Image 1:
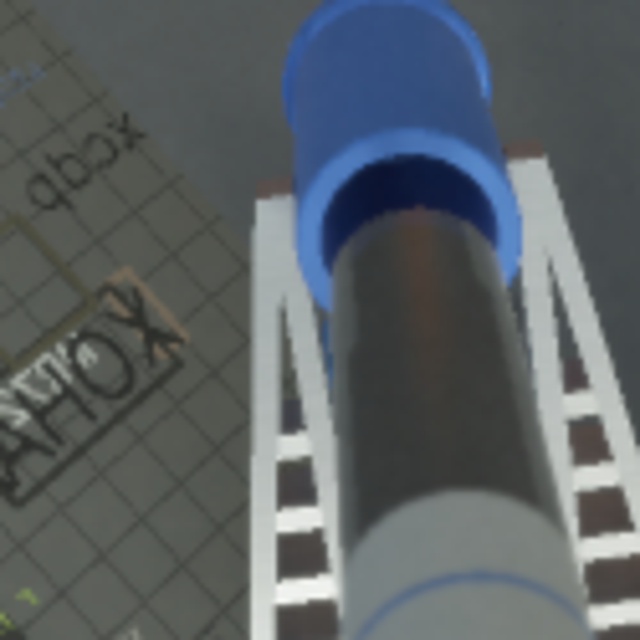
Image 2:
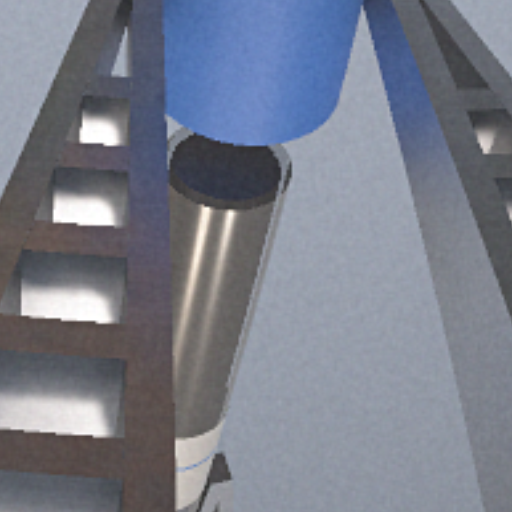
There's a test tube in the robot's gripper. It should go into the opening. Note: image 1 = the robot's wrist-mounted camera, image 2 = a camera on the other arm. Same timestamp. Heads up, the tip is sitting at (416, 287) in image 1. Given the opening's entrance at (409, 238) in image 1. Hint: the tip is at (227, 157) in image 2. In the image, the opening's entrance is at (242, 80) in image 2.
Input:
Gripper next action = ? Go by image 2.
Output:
It's lined up and straight, so push it straight in.
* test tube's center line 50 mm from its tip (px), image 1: (455, 555)
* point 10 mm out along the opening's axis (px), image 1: (414, 276)
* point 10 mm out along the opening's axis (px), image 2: (230, 141)
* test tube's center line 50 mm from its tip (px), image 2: (182, 376)
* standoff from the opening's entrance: 13 mm
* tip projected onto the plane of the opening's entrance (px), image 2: (242, 80)
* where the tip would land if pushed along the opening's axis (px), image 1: (409, 238)
